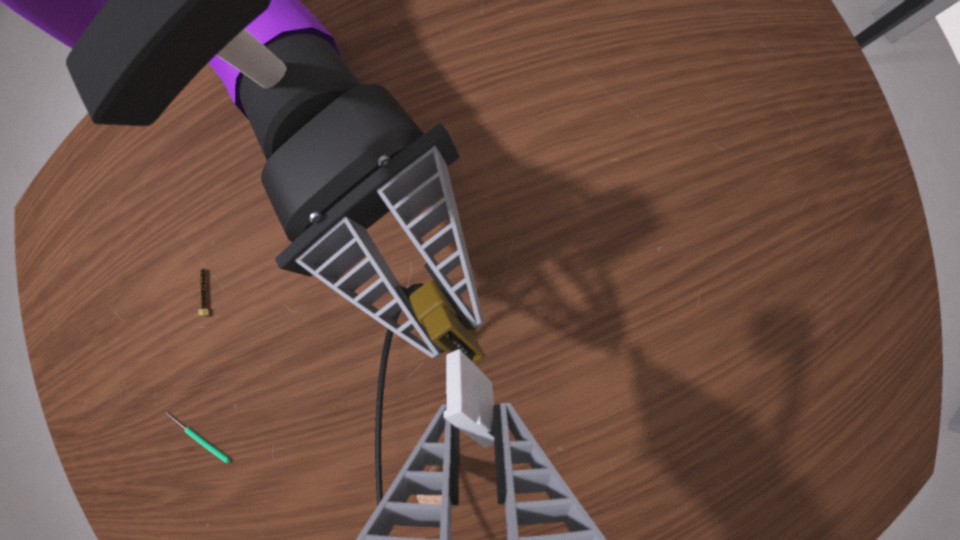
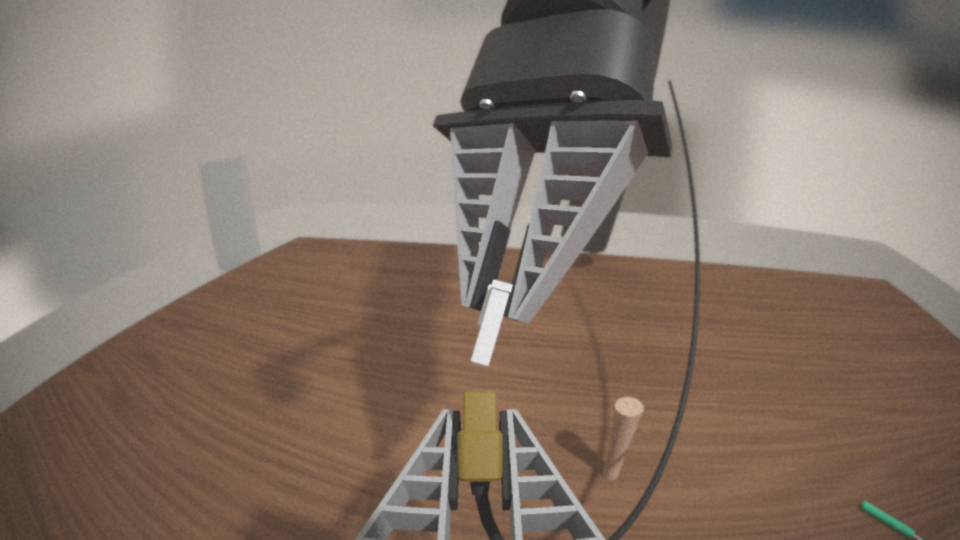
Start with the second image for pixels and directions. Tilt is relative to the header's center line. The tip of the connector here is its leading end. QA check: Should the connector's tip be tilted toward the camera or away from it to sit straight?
The tip should be tilted 9.3° toward the camera.
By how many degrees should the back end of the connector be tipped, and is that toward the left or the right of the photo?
16.3°, toward the left.
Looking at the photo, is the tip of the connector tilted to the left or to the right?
To the left.
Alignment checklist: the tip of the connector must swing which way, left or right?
right
